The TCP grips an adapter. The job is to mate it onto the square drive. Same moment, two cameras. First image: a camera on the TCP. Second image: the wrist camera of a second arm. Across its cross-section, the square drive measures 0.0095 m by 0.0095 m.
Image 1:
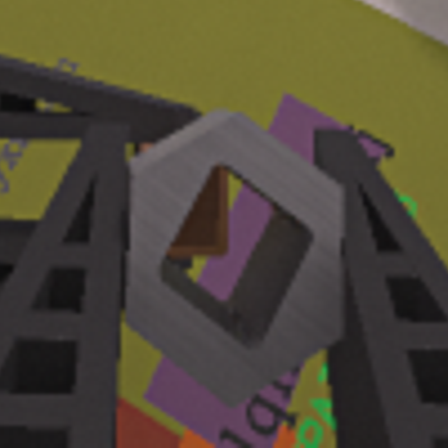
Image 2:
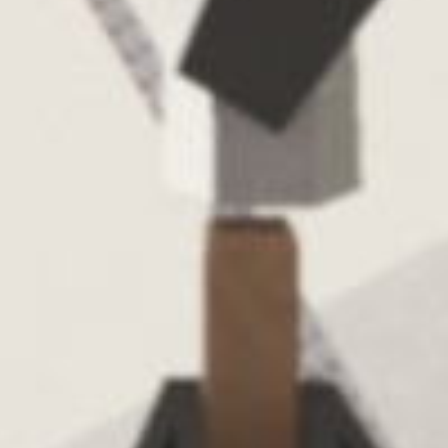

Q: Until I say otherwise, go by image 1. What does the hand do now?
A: Roll the adapter 32° counterclockwise, as seen from its back end. Move the adapter 2.7 mm left and 1.5 mm up in the image. Then guide it straight on.
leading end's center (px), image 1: (210, 223)
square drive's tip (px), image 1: (184, 204)
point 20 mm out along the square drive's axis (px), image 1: (189, 225)
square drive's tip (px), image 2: (250, 223)
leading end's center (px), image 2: (262, 191)
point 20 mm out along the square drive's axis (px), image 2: (251, 20)
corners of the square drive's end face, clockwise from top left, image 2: (210, 214), (286, 215), (292, 234), (212, 232)
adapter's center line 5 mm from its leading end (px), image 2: (261, 140)
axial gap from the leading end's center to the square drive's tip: 2.6 mm
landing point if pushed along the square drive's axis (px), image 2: (262, 217)
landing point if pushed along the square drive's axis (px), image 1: (209, 221)
